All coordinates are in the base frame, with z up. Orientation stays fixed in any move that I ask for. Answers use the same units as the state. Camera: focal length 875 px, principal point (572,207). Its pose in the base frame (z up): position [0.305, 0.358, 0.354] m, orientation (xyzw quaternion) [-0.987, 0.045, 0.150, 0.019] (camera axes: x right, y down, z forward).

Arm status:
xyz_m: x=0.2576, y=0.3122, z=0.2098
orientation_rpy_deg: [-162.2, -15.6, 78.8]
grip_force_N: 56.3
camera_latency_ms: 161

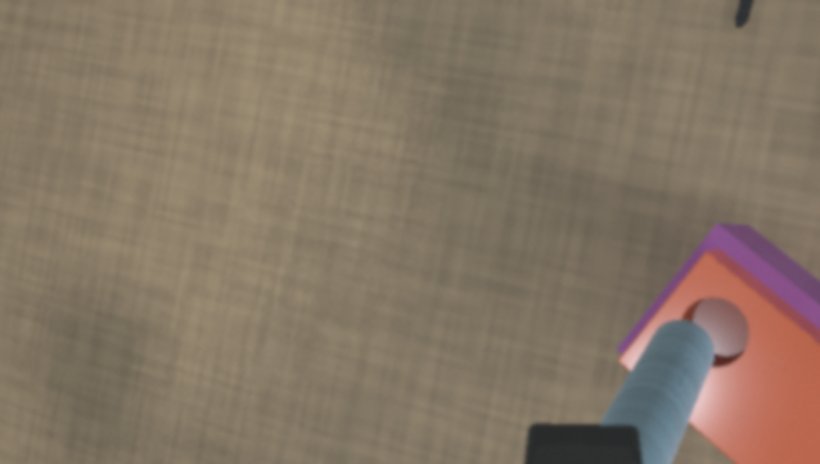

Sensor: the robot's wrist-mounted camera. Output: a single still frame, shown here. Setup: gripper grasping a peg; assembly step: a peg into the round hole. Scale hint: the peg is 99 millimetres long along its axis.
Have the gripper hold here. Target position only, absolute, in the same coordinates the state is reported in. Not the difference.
x=0.2576, y=0.3122, z=0.2098
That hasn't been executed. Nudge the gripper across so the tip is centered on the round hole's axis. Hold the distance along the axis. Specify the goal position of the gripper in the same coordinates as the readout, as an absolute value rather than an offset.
x=0.2630, y=0.3142, z=0.2098
